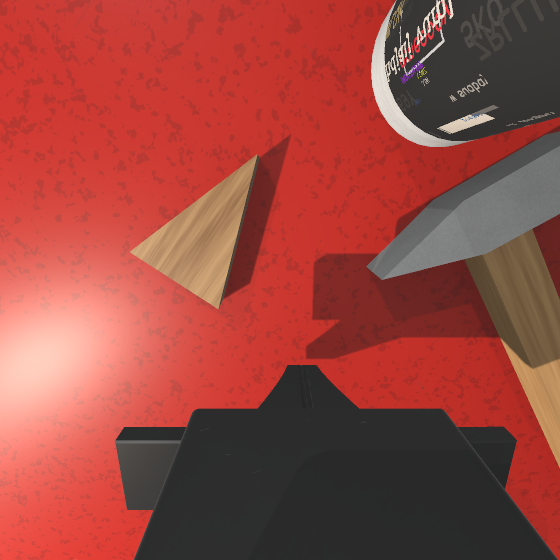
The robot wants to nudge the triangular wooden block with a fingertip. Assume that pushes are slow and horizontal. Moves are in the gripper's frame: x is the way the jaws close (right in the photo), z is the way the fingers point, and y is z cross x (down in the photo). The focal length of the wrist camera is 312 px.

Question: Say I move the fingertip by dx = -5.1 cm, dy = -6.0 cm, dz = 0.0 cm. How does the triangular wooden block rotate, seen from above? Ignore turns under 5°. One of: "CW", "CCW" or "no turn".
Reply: CW

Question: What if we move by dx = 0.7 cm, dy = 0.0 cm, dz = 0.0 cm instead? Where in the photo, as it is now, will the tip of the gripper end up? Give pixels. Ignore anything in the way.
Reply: (318, 370)
